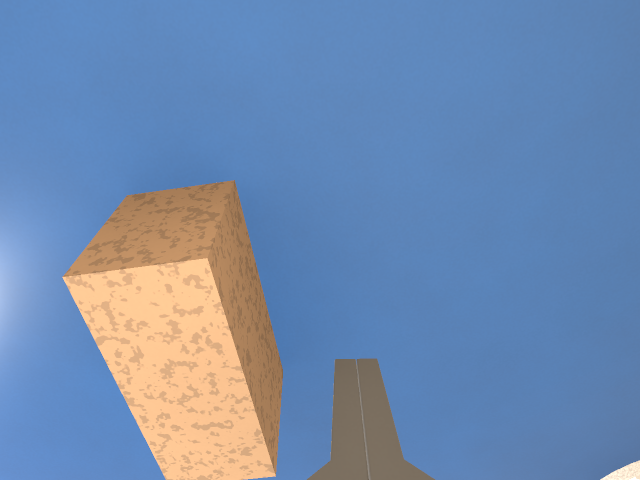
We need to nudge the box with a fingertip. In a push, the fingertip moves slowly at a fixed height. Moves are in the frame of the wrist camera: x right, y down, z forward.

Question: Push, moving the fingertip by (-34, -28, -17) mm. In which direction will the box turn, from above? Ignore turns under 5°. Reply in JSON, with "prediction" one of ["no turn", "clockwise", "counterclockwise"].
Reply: {"prediction": "counterclockwise"}
